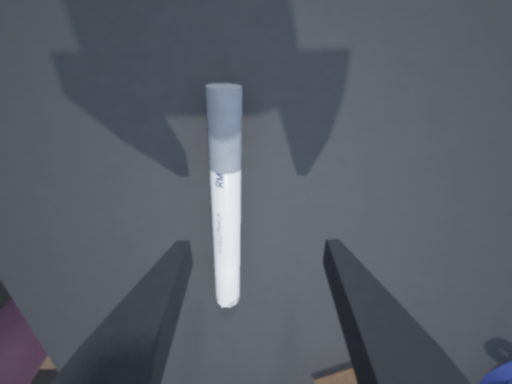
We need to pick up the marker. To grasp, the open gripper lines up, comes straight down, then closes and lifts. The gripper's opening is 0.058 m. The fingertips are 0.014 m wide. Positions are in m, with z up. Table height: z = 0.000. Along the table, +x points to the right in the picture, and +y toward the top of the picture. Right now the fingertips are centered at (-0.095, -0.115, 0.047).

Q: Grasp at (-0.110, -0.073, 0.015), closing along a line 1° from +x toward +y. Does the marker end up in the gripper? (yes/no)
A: no
